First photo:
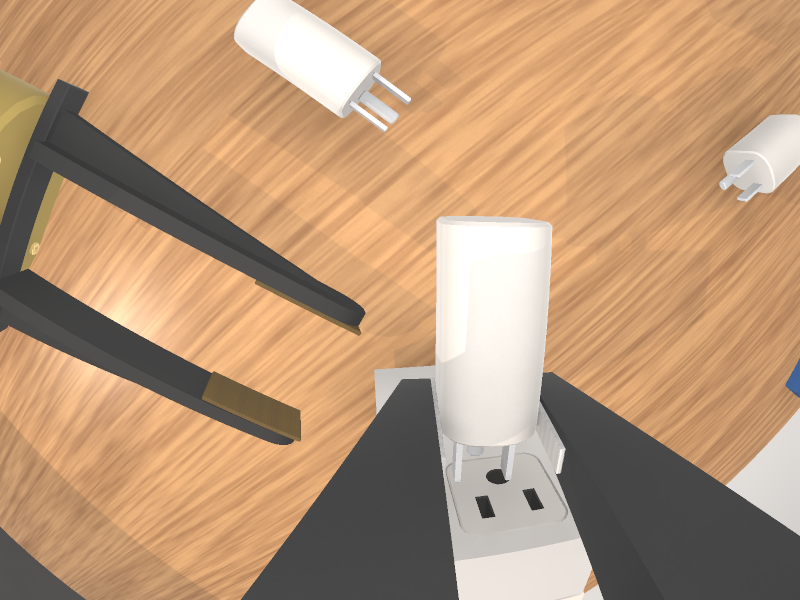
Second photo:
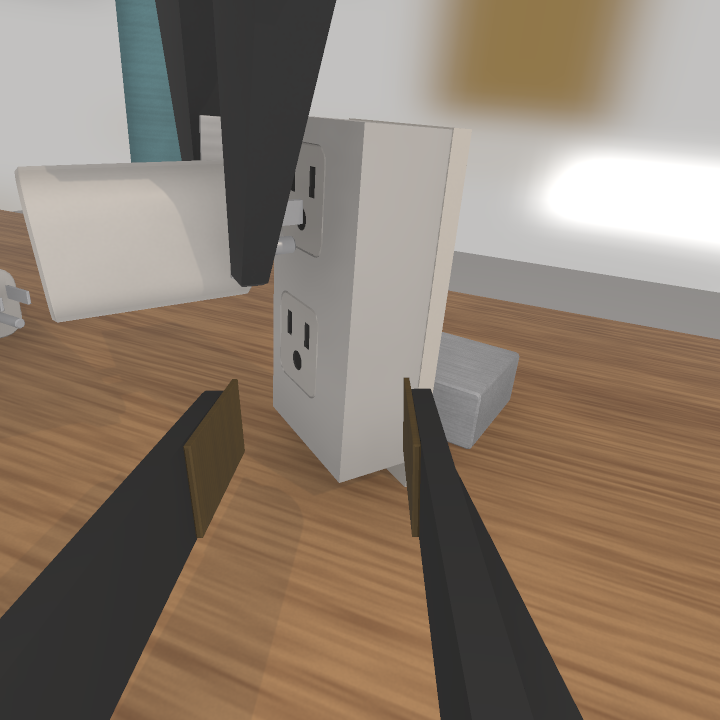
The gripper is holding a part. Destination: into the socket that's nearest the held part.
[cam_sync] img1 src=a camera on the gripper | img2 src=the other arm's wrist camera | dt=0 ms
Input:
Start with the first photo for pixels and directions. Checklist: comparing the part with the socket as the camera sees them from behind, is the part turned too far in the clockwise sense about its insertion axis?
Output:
Yes
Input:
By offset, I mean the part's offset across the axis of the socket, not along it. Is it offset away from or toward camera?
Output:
Away
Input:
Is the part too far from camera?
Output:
Yes
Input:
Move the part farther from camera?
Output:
No
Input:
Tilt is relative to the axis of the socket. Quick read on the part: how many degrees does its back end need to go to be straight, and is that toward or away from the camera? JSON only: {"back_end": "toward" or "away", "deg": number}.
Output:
{"back_end": "toward", "deg": 4.2}
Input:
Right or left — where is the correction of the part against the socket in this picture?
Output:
Right
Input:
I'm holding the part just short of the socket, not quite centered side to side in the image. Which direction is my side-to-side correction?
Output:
Rightward.
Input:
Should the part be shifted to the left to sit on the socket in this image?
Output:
No
